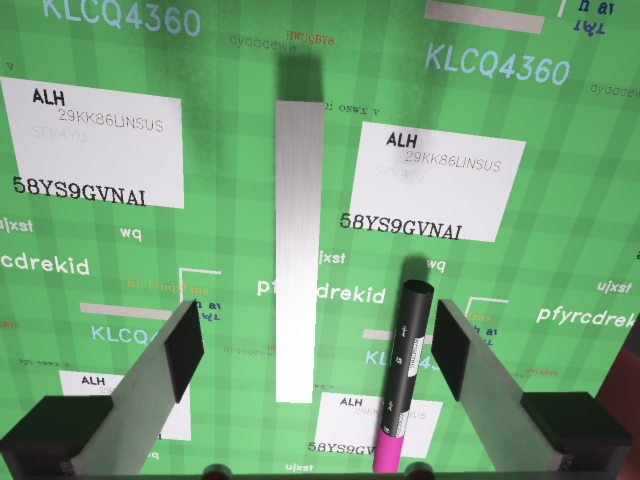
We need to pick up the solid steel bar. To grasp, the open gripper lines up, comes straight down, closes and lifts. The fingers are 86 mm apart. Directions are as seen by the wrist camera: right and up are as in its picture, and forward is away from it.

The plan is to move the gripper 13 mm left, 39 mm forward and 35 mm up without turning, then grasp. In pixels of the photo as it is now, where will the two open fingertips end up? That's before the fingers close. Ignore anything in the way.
(203, 234) and (378, 233)

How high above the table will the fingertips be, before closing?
11 mm

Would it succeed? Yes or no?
Yes
